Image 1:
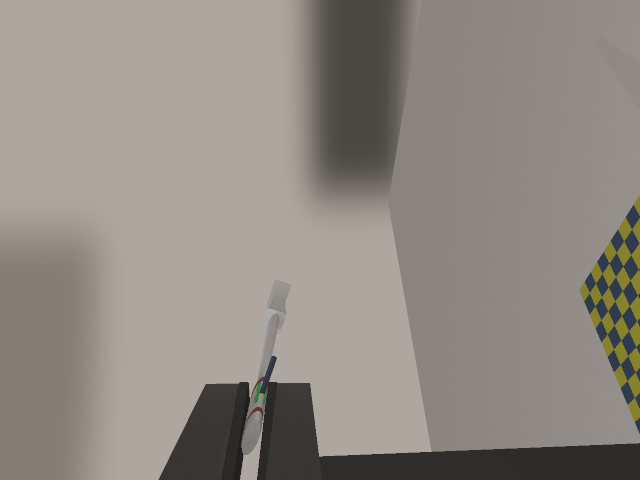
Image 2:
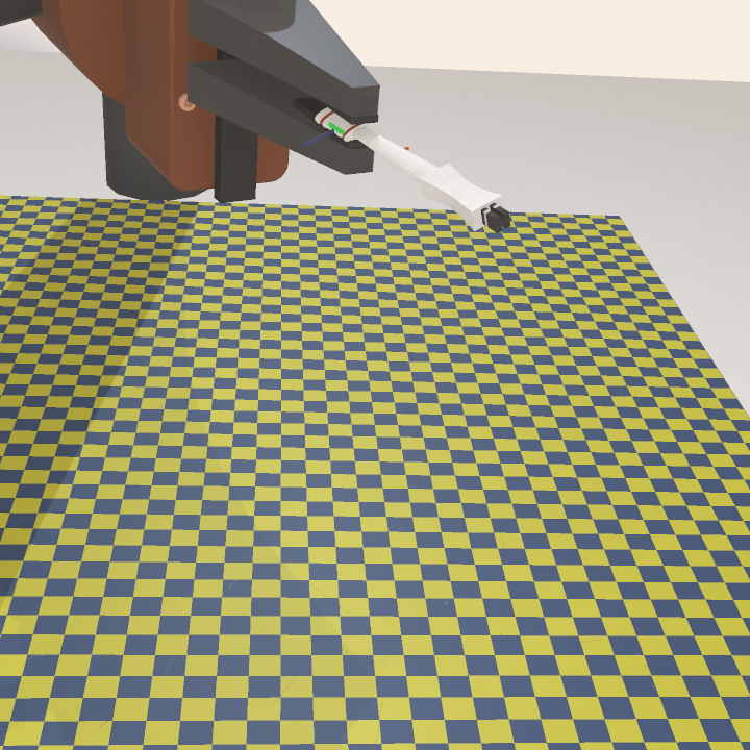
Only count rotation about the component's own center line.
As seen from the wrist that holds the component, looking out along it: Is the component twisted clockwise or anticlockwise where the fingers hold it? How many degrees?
clockwise, 18.2°
